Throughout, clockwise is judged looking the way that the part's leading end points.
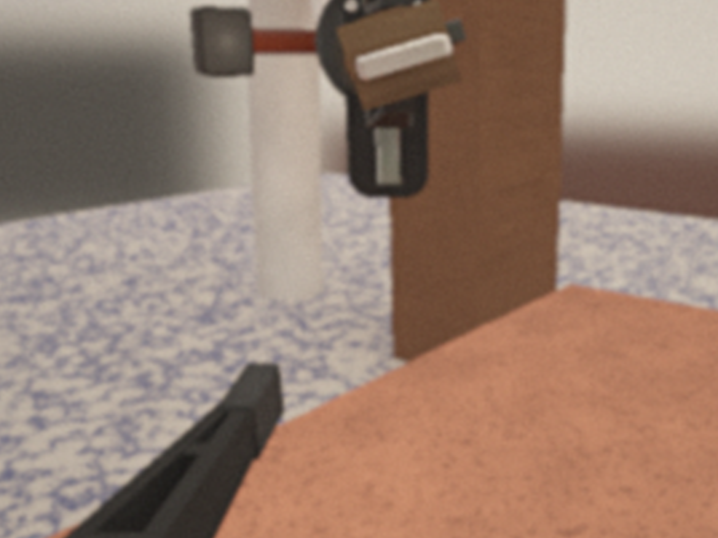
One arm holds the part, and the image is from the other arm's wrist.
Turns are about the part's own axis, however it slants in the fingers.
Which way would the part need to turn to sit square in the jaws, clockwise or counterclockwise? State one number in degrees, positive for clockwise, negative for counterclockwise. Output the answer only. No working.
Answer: -17
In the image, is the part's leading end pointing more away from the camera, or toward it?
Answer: Toward
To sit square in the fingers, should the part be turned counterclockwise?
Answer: Yes
